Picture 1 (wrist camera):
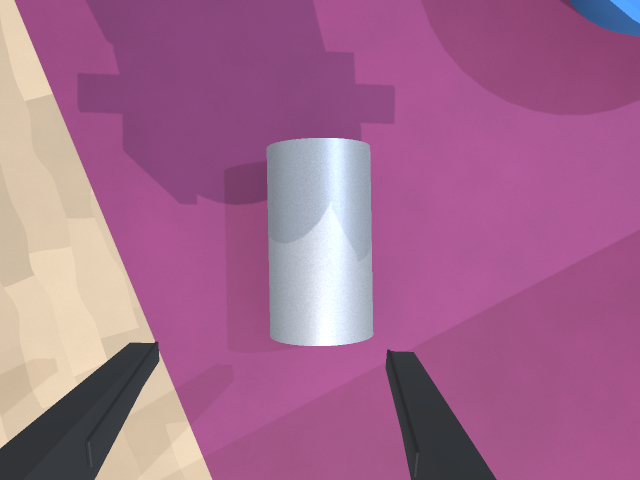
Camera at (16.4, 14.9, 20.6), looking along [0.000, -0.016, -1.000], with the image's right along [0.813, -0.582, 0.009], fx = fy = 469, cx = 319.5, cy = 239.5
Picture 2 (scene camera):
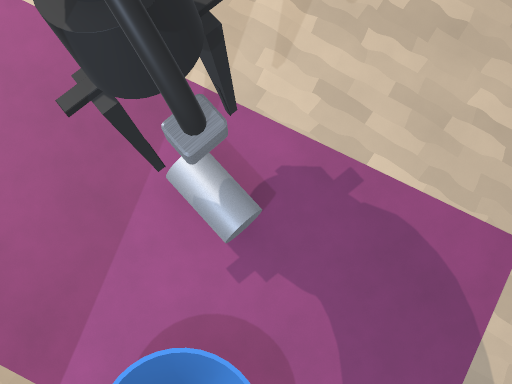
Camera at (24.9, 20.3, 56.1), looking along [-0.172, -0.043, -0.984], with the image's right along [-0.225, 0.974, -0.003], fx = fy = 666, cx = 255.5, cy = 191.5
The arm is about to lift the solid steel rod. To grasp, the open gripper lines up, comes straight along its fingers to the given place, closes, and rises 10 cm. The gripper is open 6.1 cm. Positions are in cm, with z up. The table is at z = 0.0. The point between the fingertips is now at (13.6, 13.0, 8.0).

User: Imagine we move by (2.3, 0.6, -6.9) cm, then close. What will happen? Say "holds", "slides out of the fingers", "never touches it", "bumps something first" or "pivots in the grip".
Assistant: holds
